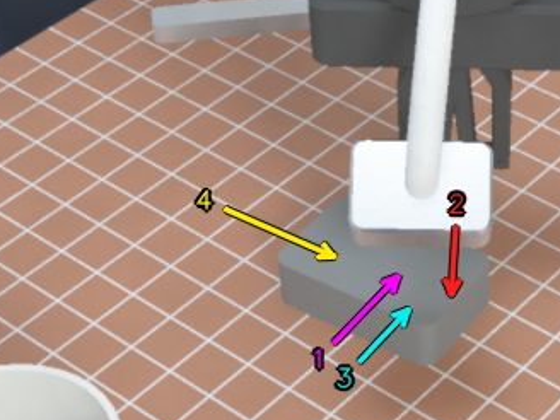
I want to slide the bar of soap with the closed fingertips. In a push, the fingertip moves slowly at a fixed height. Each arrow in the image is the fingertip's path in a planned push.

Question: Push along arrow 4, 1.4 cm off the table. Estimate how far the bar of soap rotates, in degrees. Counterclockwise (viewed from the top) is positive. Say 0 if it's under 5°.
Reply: 0
